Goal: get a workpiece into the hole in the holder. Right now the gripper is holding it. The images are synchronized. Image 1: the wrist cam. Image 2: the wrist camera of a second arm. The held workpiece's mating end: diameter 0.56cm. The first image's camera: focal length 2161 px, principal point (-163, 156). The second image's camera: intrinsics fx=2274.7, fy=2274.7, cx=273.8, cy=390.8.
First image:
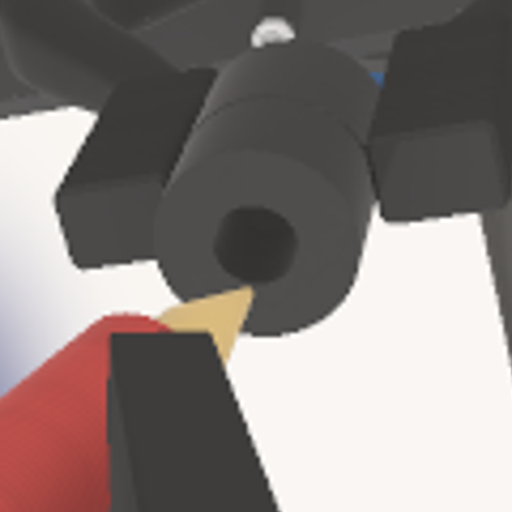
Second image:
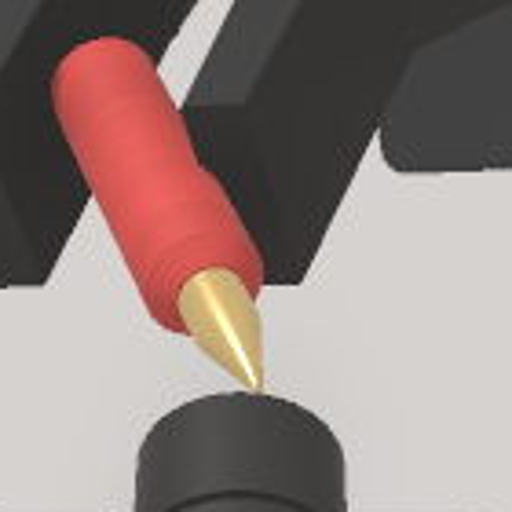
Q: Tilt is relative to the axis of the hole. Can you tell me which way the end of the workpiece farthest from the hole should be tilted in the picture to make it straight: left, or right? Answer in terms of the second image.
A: Right
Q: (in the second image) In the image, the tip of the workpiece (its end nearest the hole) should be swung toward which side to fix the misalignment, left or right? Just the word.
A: left
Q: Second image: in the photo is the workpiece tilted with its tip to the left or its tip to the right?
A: right
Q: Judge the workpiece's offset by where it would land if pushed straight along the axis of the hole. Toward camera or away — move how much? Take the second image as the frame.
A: 0.9 mm toward the camera.
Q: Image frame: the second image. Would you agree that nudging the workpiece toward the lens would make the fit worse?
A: No
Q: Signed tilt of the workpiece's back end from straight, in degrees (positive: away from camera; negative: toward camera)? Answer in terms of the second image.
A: +5°
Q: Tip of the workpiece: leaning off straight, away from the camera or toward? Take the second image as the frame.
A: Toward
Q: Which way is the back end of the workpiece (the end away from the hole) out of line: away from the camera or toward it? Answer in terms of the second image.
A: Away from the camera
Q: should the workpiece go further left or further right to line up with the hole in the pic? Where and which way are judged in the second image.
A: further left
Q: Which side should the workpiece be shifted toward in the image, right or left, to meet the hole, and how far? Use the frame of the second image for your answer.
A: Left, 1.2 mm
